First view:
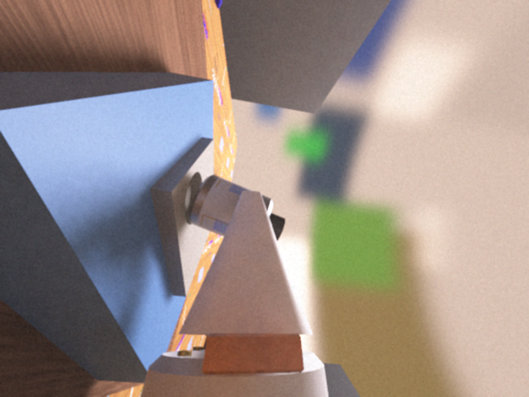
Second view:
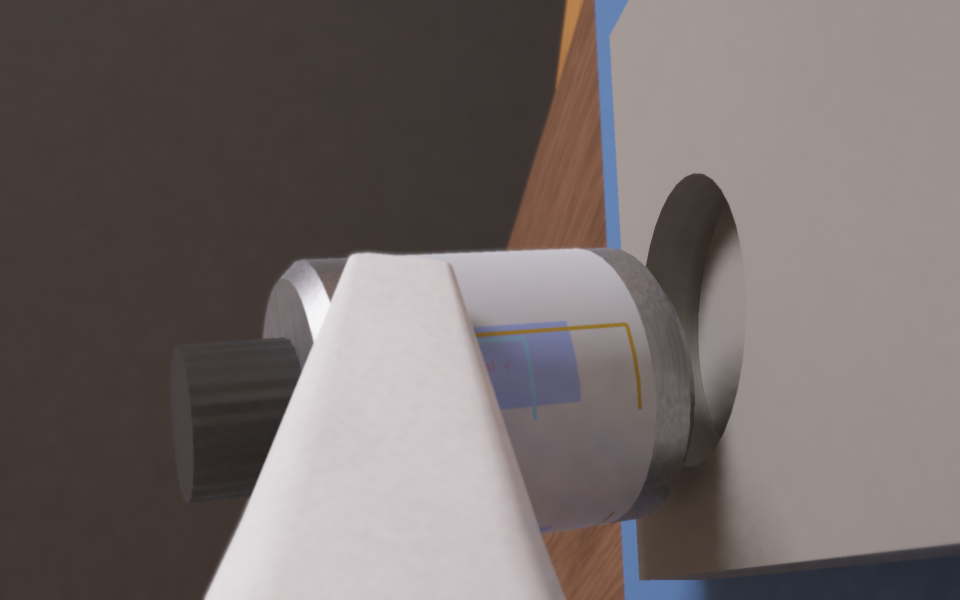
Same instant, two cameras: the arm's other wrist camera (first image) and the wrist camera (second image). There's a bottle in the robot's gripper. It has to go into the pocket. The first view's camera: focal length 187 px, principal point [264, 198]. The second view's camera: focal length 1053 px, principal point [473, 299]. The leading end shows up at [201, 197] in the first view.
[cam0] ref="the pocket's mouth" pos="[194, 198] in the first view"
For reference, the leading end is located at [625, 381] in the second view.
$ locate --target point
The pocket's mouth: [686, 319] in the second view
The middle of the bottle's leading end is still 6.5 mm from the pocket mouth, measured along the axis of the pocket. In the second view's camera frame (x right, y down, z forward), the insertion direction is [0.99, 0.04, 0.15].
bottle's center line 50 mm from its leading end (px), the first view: [271, 226]
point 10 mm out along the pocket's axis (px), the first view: [209, 200]
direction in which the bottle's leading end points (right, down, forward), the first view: [-0.92, -0.39, -0.06]
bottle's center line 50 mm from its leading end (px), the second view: [237, 418]
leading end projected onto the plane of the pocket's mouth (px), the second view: [673, 382]
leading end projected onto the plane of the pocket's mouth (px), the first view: [190, 196]

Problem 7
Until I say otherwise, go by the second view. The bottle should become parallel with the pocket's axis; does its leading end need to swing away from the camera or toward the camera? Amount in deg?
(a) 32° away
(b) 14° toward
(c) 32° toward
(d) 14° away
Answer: b

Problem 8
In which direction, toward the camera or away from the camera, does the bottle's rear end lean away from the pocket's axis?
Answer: toward

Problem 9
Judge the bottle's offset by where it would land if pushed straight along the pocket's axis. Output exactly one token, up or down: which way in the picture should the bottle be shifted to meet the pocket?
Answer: up

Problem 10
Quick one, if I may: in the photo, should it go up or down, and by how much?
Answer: Up, 8.2 mm

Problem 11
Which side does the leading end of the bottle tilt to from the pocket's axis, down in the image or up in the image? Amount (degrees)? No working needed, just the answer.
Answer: up, 6°

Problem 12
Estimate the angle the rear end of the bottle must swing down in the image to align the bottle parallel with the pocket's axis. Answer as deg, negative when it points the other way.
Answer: -6

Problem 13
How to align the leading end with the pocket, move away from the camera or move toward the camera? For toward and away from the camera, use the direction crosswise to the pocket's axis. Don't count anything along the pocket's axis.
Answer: toward

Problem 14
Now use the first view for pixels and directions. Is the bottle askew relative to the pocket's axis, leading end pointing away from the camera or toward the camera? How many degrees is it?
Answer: 0°

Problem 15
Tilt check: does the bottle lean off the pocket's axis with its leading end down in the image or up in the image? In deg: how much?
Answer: up, 15°

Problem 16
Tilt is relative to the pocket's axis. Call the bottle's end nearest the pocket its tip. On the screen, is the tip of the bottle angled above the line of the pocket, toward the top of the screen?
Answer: Yes
